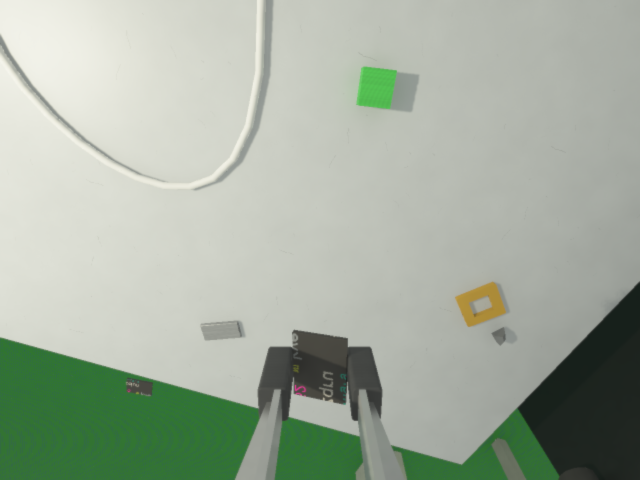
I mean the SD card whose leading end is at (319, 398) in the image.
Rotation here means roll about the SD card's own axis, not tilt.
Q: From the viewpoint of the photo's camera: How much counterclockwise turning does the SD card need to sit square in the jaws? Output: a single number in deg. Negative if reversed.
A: 16

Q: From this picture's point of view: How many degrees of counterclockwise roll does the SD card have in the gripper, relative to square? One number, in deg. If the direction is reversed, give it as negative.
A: -16

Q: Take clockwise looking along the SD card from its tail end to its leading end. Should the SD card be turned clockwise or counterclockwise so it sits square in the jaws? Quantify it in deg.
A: Counterclockwise, 16°
